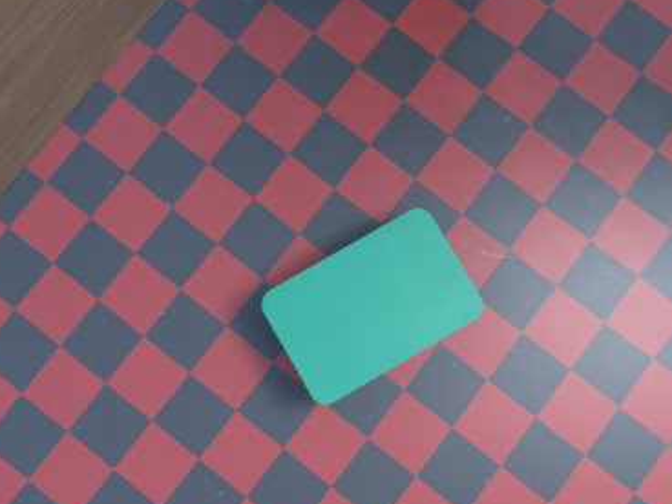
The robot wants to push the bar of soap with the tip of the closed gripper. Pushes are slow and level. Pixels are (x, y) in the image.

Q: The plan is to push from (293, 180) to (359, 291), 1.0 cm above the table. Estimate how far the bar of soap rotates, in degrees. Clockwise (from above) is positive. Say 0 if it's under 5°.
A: 0
